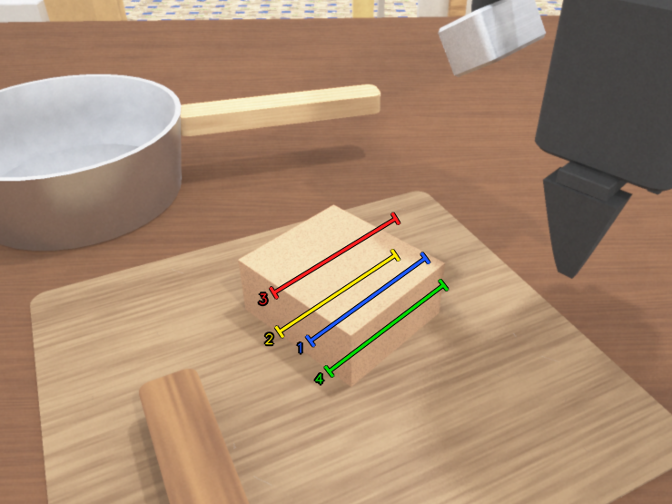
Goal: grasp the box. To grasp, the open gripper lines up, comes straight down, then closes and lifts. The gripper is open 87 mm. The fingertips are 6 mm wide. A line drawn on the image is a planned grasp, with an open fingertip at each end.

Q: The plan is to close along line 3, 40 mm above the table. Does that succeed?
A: No
